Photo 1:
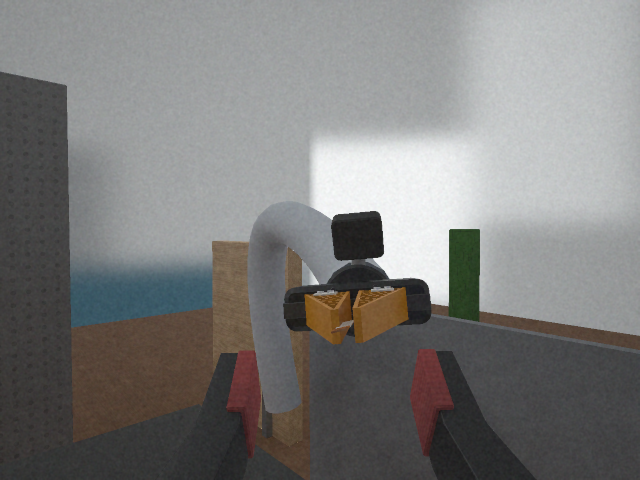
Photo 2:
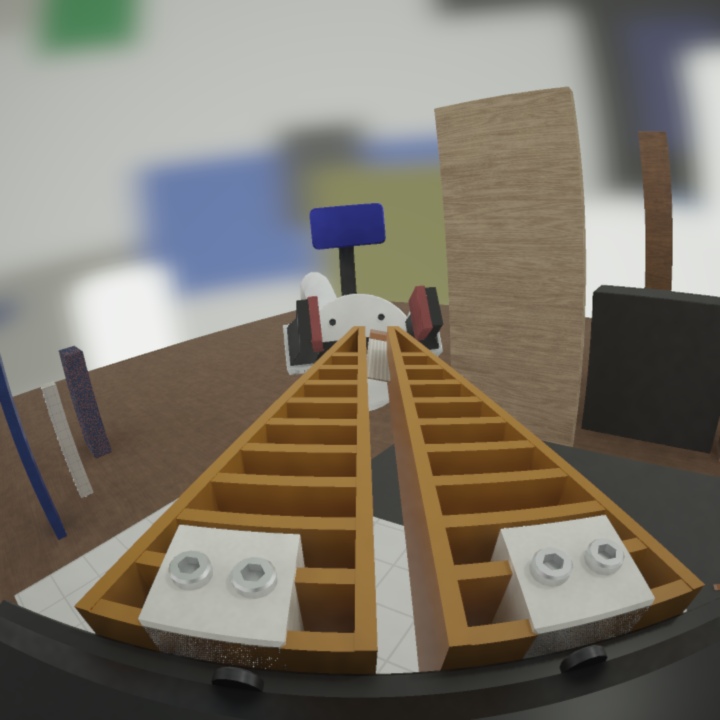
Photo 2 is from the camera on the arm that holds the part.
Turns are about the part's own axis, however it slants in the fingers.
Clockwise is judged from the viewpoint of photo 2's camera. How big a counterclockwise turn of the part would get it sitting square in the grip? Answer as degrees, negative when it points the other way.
10
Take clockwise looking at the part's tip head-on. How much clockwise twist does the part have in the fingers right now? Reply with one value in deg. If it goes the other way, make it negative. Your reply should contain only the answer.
-10
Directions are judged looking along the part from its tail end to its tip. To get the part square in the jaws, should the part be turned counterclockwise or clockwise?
counterclockwise
